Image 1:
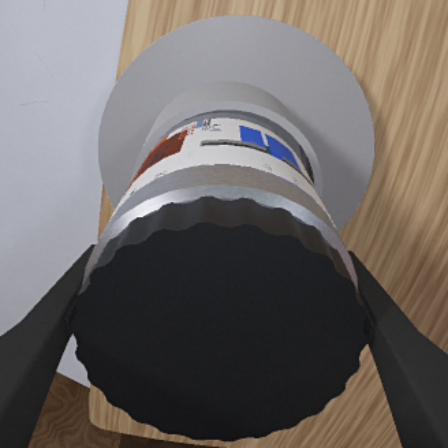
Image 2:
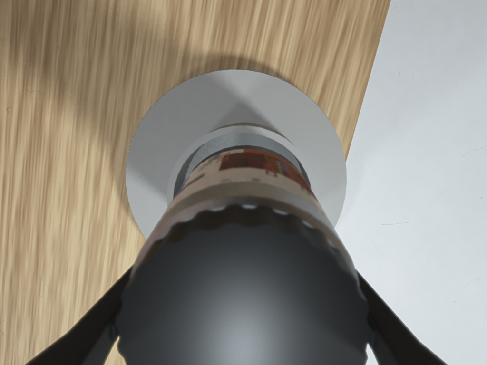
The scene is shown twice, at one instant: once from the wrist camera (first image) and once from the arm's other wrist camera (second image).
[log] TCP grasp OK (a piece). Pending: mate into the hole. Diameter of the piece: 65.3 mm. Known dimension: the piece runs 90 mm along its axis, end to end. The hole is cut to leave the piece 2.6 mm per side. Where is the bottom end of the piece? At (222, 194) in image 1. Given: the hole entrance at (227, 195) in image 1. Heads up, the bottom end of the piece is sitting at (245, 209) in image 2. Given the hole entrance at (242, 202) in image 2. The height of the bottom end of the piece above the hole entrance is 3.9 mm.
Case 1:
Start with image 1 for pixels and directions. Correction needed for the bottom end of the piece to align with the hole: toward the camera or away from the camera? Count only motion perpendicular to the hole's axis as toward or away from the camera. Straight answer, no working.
away
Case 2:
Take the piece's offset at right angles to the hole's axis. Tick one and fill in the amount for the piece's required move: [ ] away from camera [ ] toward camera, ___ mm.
Away from camera, 2.5 mm
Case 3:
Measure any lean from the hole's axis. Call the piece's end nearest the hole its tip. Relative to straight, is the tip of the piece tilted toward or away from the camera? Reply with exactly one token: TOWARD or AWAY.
AWAY
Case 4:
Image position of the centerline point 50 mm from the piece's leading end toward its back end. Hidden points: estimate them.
(221, 260)
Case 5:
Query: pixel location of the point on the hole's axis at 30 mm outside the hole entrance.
(228, 234)
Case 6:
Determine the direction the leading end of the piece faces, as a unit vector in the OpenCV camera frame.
[0.01, -0.28, 0.96]
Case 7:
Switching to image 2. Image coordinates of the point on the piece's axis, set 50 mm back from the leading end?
(244, 259)
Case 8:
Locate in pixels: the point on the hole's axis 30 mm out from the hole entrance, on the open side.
(239, 222)
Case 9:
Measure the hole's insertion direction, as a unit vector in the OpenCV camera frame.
[0.03, -0.21, 0.98]
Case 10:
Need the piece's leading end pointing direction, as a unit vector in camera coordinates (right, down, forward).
[0.01, -0.28, 0.96]
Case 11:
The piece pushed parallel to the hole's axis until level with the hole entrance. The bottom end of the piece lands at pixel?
(246, 207)
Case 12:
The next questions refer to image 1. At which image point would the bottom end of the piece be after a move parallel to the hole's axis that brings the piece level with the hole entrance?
(222, 190)
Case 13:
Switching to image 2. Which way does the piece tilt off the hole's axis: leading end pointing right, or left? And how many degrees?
left, 1°
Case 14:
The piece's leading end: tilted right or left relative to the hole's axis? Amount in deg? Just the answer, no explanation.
left, 1°
